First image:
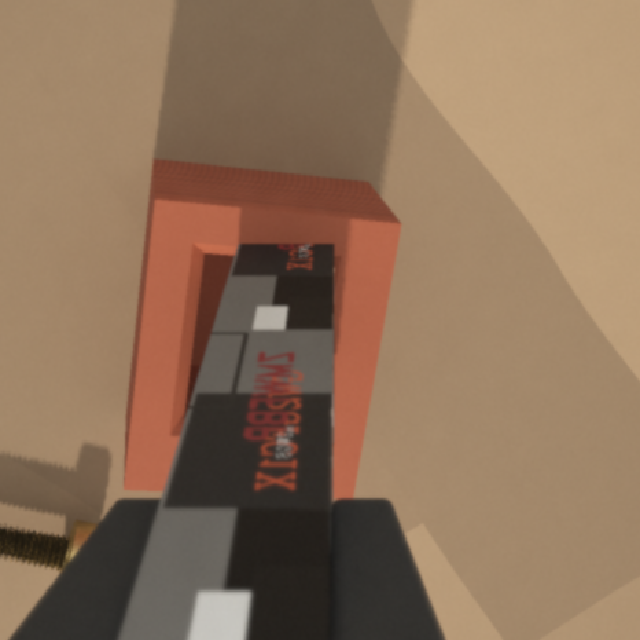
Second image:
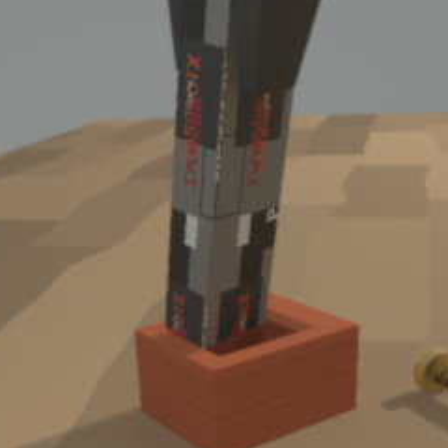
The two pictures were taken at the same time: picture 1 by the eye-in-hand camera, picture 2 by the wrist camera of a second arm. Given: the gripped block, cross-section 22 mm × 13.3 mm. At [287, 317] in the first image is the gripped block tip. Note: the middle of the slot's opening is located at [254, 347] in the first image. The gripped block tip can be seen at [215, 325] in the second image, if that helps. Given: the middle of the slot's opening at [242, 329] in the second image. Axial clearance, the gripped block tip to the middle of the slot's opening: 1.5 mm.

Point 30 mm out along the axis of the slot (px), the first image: [280, 451]
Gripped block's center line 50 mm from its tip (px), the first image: [262, 511]
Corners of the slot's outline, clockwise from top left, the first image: [205, 257], [325, 268], [299, 430], [184, 424]
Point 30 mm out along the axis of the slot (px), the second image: [239, 210]
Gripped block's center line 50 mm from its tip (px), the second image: [233, 122]
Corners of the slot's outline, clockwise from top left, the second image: [180, 332], [261, 309], [304, 326], [221, 352]
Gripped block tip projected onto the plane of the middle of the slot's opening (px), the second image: [215, 330]
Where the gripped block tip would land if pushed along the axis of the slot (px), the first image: [286, 313]
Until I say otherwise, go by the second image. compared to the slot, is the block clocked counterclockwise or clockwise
counterclockwise
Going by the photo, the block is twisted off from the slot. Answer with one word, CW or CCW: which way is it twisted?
CCW
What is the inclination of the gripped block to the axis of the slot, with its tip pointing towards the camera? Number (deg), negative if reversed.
-8
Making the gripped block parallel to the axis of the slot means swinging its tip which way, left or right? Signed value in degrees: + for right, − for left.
7
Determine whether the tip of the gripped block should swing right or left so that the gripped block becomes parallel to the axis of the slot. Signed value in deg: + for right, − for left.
7
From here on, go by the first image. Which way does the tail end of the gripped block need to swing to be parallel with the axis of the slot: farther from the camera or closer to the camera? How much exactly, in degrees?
Farther, 3°
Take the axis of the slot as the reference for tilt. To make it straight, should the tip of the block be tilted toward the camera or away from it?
The tip should be tilted 3° toward the camera.
